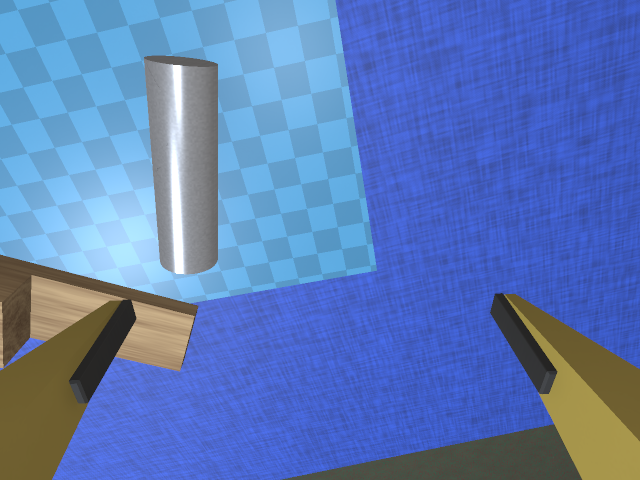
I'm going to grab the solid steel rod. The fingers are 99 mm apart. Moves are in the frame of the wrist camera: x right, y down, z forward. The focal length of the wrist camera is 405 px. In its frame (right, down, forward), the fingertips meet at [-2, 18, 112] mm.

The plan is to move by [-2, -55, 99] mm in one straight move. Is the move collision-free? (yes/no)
no

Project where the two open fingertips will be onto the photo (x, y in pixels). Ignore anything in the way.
[217, 171] and [407, 169]

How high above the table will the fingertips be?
5 mm

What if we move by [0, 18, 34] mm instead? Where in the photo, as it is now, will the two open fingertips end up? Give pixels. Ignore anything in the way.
[177, 342] and [452, 337]
